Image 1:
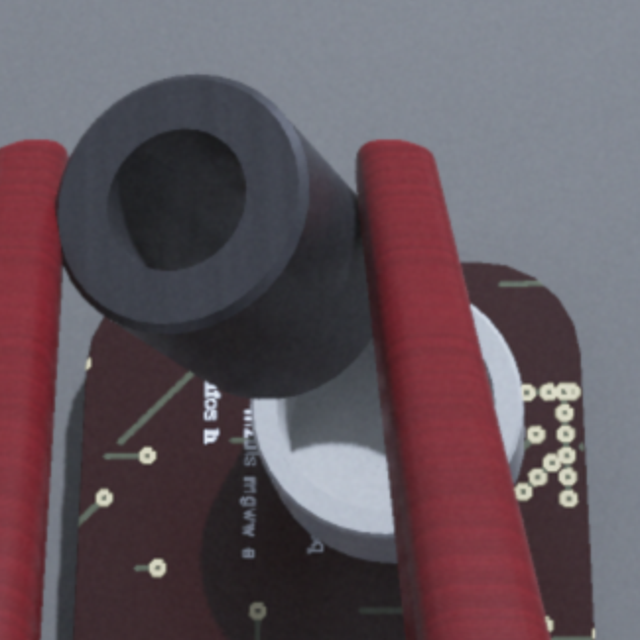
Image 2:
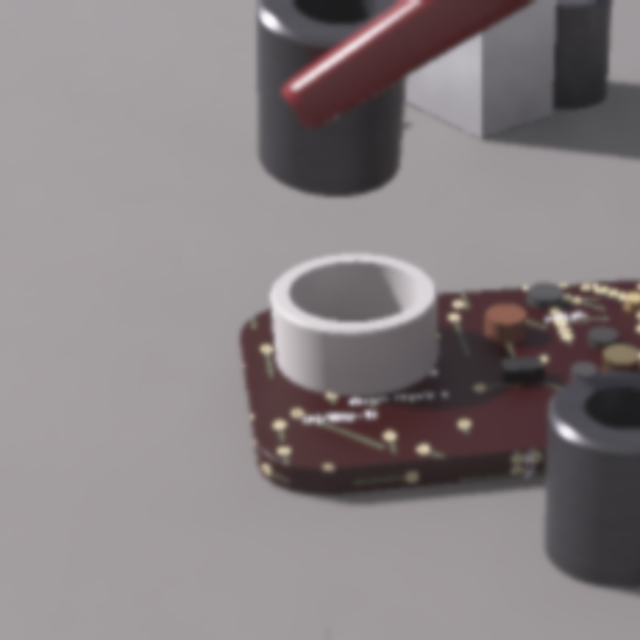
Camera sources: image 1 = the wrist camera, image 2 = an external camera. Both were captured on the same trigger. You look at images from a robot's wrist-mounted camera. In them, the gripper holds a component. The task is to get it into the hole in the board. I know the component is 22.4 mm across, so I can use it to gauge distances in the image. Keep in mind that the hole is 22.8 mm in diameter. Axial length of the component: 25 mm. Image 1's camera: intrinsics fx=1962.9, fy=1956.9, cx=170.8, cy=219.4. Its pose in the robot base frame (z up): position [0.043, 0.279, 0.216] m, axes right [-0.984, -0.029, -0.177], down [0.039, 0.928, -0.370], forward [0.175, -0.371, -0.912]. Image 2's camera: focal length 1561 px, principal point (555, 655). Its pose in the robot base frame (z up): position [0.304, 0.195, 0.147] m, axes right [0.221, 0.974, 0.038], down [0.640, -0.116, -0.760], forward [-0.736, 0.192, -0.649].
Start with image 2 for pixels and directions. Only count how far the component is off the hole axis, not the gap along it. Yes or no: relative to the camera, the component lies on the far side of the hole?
No
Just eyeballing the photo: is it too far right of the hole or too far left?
It's too far left.
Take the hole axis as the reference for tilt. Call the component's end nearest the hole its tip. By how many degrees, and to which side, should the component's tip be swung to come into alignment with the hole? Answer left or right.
5 degrees, right
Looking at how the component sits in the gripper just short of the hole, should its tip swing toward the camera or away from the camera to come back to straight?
Its tip should swing 11° toward the camera.
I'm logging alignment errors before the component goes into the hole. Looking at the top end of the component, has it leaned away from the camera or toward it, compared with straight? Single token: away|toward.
toward
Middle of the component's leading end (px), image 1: (273, 282)
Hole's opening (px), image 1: (384, 403)
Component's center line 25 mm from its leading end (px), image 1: (176, 199)
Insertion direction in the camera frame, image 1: [0.18, 0.37, 0.91]
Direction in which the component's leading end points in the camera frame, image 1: [0.36, 0.30, 0.88]
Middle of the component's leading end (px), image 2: (329, 155)
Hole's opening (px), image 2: (354, 290)
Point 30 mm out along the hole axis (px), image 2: (345, 120)
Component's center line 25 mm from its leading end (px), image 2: (334, 4)
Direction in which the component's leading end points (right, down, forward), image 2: [-0.14, 0.63, 0.76]
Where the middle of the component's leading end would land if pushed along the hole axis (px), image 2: (338, 314)
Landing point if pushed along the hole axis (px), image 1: (307, 371)
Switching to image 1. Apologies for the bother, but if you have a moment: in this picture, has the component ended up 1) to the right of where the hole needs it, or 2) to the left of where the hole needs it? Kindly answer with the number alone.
2
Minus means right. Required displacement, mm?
-6.7 mm
